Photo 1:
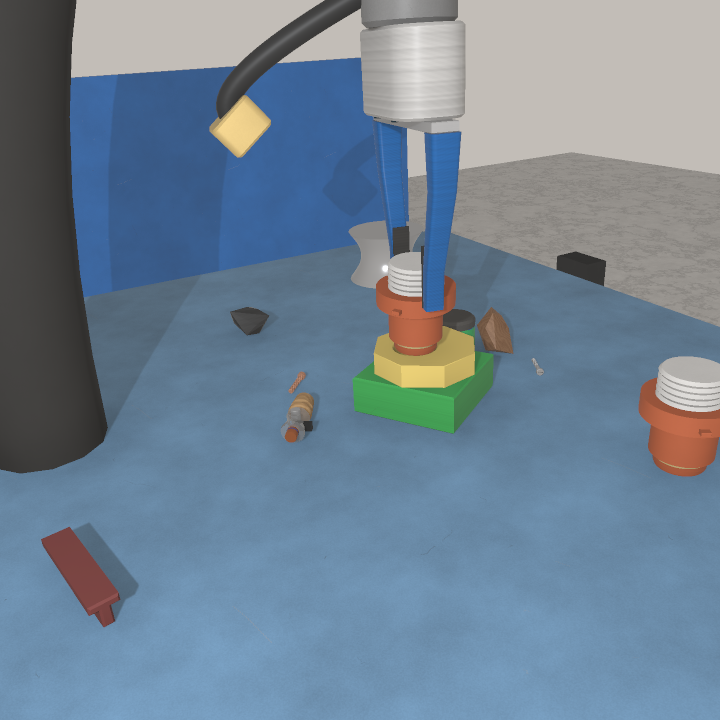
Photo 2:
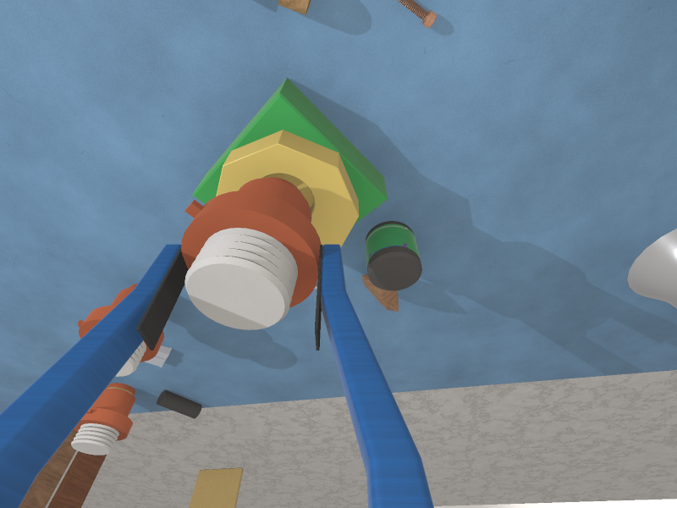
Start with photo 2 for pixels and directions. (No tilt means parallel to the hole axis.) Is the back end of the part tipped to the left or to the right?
left
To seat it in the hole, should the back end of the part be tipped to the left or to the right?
right
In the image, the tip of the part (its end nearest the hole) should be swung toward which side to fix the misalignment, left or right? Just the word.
left
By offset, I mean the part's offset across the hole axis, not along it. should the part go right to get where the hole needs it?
yes
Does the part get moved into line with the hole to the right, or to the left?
right
